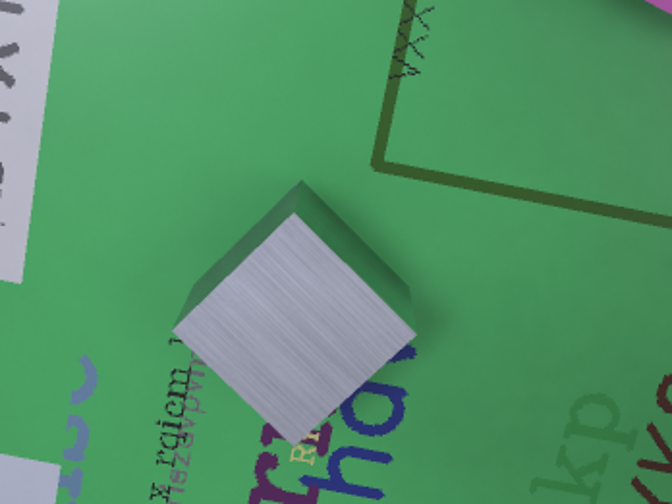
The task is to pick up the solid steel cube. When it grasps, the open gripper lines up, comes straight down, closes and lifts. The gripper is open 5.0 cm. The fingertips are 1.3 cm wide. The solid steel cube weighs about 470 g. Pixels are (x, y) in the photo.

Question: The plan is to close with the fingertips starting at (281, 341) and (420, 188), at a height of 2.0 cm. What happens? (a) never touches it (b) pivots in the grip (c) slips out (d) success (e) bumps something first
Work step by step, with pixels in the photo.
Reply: Way in: a finger hits the solid steel cube at (295, 384).
Answer: e
